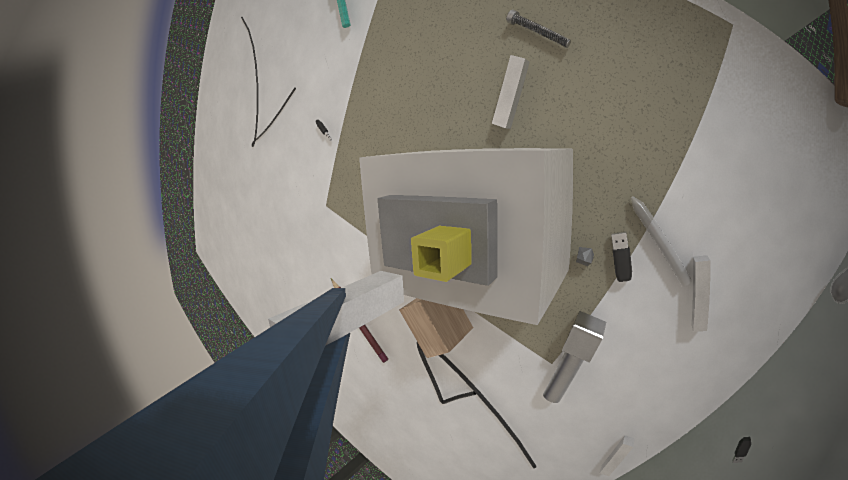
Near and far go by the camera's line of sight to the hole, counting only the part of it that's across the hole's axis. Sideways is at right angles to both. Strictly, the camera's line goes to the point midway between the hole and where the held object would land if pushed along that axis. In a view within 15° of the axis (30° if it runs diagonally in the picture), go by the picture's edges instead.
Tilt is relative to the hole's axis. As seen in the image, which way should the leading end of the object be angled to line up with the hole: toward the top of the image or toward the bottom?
top
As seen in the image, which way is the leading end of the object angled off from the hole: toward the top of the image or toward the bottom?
bottom
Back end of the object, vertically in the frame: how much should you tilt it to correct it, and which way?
2°, down
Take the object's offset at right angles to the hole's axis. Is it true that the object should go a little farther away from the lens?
No
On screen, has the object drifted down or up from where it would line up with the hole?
Down
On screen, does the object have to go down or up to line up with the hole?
Up
